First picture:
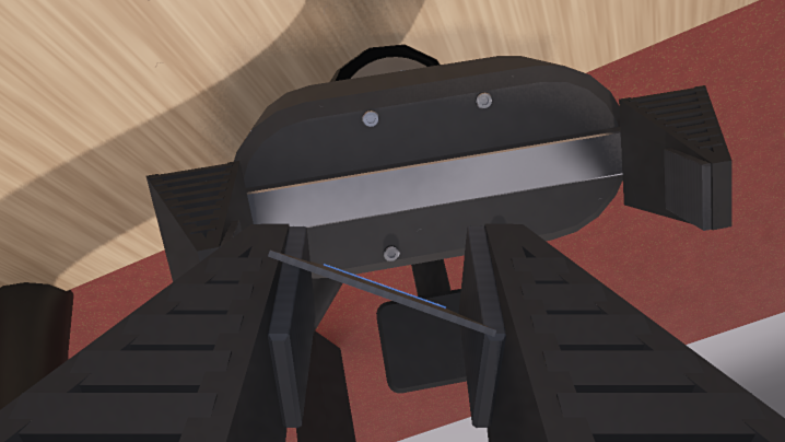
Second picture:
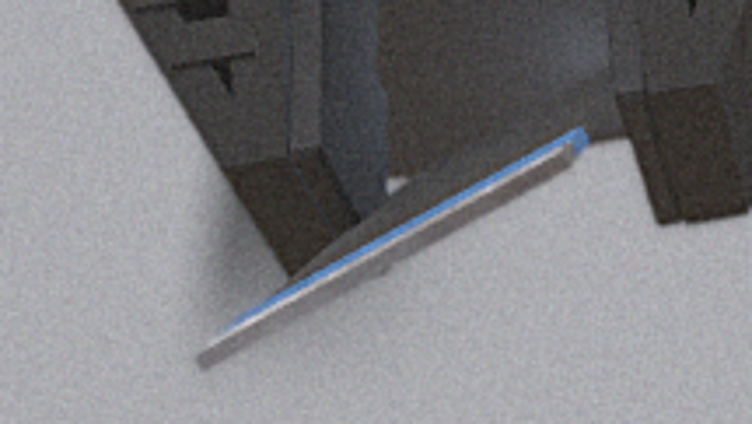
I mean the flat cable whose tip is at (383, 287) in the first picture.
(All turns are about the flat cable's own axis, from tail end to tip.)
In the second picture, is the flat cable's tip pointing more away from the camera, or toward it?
Toward

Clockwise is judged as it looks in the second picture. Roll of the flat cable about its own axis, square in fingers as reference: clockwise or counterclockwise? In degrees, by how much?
Counterclockwise, 19°

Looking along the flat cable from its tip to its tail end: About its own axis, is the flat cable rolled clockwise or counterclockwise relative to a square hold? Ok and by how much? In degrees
Counterclockwise, 19°

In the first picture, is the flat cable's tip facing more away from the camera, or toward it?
Away
